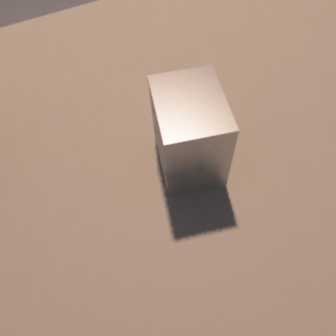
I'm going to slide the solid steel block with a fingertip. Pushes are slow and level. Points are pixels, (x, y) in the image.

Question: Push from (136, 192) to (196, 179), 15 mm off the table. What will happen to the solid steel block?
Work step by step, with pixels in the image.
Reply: In the image, it goes mostly right.
The center of mass is at (189, 134). Projected to the push's height, it's at (189, 146).
The push's line passes below the center of mass.
Pushing right, below the center of mass, turns it counterclockwise.
Answer: It slides, and turns counterclockwise by about 45° (seen from above).
